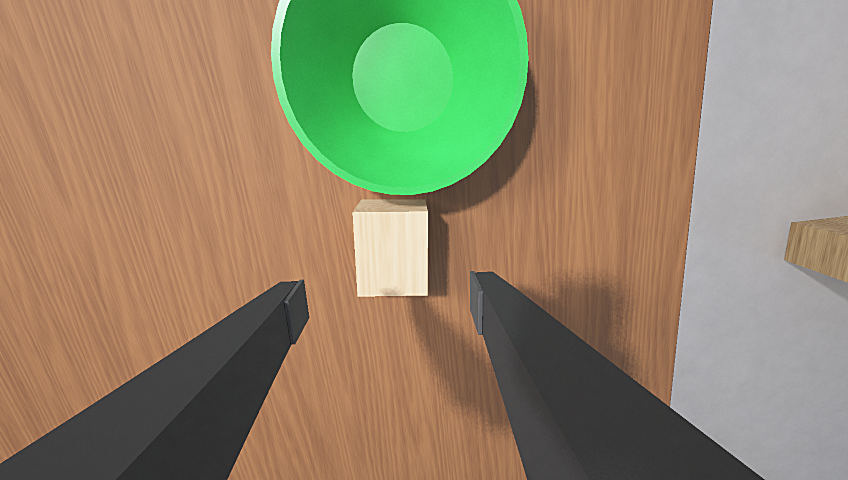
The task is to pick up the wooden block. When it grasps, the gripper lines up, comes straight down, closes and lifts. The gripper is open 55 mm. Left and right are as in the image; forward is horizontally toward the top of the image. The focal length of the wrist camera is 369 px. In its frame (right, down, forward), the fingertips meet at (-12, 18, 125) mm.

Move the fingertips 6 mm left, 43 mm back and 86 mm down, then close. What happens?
The fingers miss it, and close on air.

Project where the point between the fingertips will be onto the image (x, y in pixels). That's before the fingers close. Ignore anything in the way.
(388, 297)

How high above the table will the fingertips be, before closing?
10 mm
